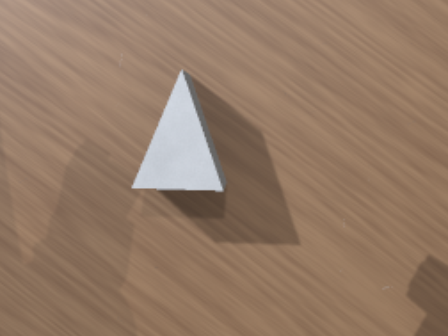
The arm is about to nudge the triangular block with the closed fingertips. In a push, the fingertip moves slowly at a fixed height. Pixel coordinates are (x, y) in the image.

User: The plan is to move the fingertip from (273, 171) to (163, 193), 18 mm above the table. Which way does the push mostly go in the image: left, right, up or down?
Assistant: left

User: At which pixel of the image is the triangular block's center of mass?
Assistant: (183, 147)

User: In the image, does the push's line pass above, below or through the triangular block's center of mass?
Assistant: Below it

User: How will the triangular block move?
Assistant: It slides, and turns clockwise by about 65° (seen from above).
